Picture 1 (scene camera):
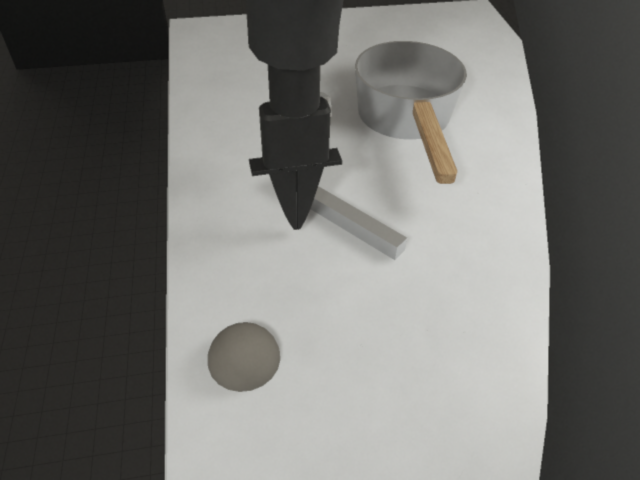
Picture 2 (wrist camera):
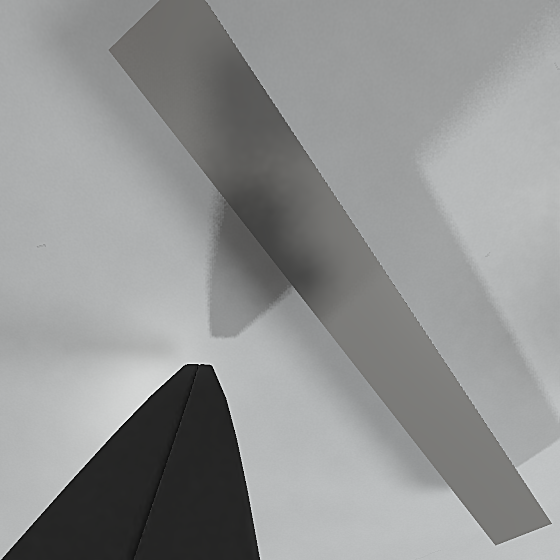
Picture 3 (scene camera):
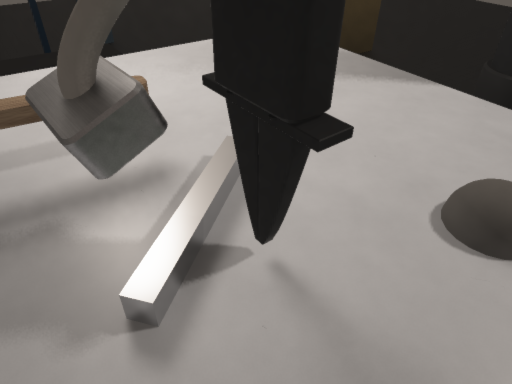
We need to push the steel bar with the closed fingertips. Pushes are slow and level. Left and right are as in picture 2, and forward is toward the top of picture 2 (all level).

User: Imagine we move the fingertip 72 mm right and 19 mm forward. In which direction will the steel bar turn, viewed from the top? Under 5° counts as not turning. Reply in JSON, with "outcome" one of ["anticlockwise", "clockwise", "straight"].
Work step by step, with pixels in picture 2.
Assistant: The push goes from (200, 373) to (456, 318).
In picture 2, it goes mostly right.
The center of mass is at (381, 330).
The push's line passes through the center of mass.
Pushing right, through the center of mass, slides it with almost no turn.
Answer: {"outcome": "straight"}
